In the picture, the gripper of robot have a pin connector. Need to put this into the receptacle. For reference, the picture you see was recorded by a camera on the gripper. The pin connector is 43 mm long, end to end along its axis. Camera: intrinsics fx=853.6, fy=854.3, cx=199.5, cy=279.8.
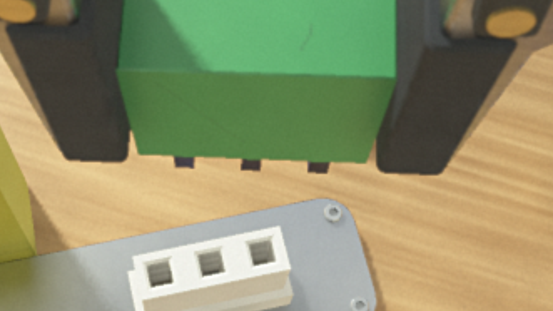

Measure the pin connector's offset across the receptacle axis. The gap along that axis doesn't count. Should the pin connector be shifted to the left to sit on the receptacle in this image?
Yes
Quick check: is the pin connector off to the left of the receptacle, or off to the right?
It's off to the right.
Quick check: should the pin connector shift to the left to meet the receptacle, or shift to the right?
It should shift to the left.
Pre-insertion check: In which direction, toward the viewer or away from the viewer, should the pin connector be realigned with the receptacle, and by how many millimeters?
Toward the viewer, 6.0 mm
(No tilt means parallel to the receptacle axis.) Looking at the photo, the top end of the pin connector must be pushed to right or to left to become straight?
right
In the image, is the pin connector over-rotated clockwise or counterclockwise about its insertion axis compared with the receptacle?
clockwise
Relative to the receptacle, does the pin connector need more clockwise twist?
No.
